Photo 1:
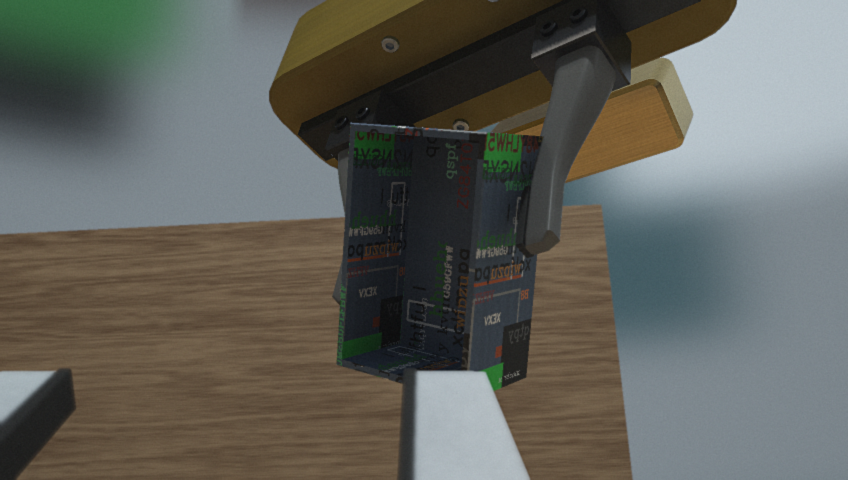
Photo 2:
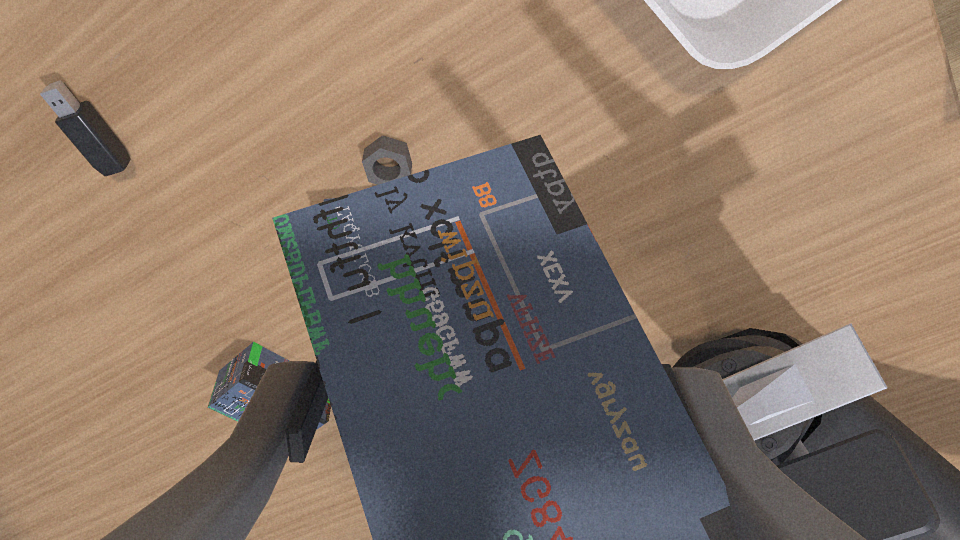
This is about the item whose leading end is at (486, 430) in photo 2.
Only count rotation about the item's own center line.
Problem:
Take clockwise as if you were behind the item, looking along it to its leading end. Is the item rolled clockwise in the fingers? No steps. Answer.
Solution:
No

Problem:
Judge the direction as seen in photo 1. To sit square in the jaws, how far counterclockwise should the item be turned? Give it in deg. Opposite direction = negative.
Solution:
22.7

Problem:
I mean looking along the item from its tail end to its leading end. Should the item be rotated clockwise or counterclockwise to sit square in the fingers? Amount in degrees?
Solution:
22.7 degrees clockwise

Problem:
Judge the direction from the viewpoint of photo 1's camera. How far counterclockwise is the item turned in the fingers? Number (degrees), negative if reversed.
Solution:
-22.7
